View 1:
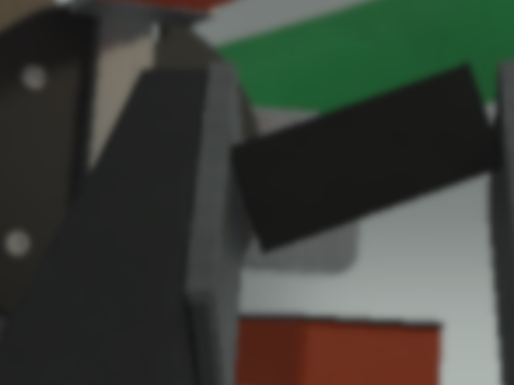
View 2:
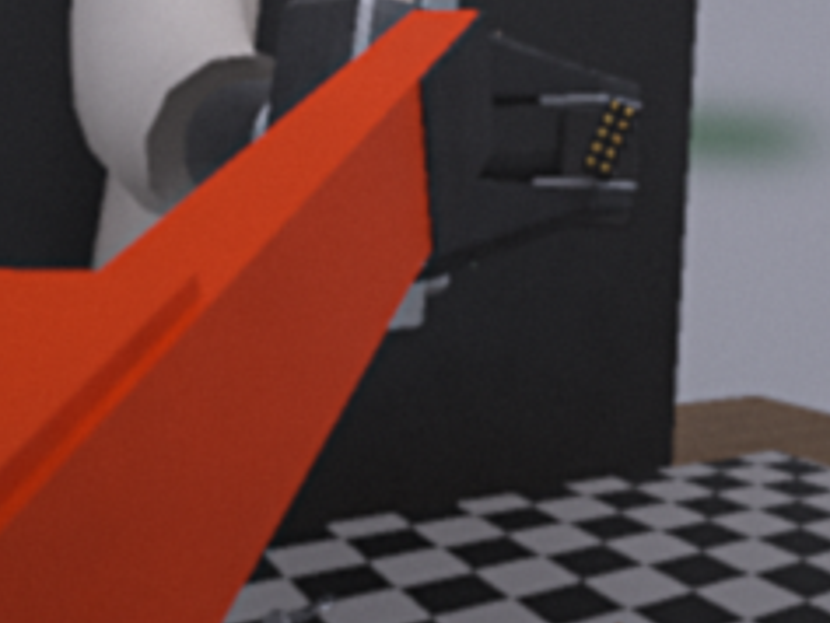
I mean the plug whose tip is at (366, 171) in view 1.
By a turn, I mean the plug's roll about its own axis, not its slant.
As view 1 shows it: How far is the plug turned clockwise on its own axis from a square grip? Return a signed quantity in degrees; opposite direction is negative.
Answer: -19
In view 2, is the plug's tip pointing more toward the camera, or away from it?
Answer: Toward
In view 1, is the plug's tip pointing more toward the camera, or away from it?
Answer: Away
